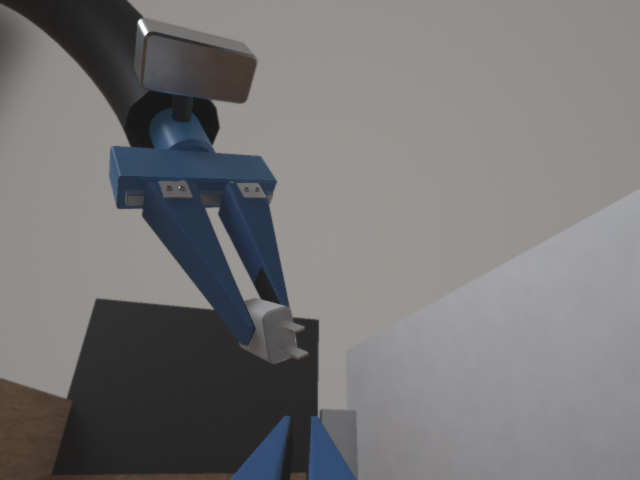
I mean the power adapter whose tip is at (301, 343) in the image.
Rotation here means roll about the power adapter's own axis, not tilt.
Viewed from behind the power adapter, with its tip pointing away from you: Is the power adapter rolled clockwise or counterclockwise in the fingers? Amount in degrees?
6° clockwise
